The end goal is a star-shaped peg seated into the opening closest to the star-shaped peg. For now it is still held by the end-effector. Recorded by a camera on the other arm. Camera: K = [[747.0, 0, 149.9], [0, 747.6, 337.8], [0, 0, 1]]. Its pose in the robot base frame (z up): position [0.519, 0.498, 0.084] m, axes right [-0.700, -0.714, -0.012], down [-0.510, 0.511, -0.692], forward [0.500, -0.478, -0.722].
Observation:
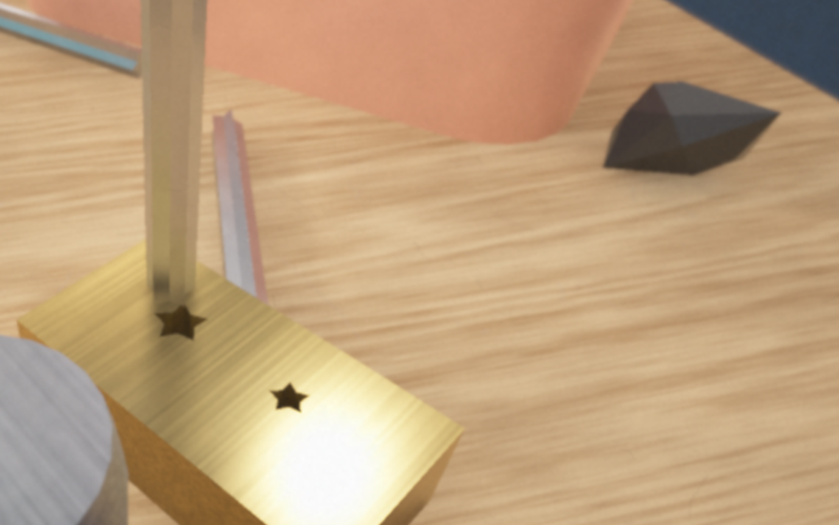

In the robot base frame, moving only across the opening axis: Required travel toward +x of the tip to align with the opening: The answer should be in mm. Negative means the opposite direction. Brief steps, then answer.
Move to the right ≈ 2.0 mm, along [-0.72, -0.69, 0.00]
Move further from the camera ≈ -8.5 mm, along [0.69, -0.72, 0.00]
x: 2.0 × -0.72 + -8.5 × 0.69 = -7.3 mm
Final answer: -7.3
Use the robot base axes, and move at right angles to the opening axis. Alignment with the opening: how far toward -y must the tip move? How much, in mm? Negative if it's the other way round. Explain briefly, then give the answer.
Move to the right ≈ 2.0 mm, along [-0.72, -0.69, 0.00]
Move further from the camera ≈ -8.5 mm, along [0.69, -0.72, 0.00]
y: 2.0 × -0.69 + -8.5 × -0.72 = 4.7 mm
Final answer: -4.7
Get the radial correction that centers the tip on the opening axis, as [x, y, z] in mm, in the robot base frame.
[-7.3, 4.8, 0.0]
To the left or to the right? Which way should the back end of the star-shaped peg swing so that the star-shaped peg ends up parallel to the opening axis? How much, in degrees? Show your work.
Tip at x=170, y=291
50 mm back along its center line: x=172, y=43
If it were straight, that would be at x=172, y=43
The difference has a component of 0.0 px to the left
At about 6.72 px/mm, that's 0.0 / 6.72 = 0.0 mm
Its back end leans asin(0.0 / 50) = 0° that way
Final answer: 0°
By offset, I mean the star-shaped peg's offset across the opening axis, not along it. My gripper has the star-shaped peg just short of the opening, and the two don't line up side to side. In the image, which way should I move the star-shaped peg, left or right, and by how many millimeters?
Right, 2.0 mm
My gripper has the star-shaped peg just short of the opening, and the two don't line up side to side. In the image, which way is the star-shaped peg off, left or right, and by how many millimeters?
Left, 2.0 mm
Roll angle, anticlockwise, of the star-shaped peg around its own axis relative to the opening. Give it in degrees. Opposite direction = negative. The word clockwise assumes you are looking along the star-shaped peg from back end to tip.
+4
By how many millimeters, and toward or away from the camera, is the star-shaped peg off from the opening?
8.5 mm away from the camera.
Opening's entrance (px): x=179, y=322
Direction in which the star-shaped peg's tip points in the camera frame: [0.01, 0.69, 0.72]
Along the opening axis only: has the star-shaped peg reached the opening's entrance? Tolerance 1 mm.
Yes
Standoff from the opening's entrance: 0.2 mm
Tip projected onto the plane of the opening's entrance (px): x=170, y=291
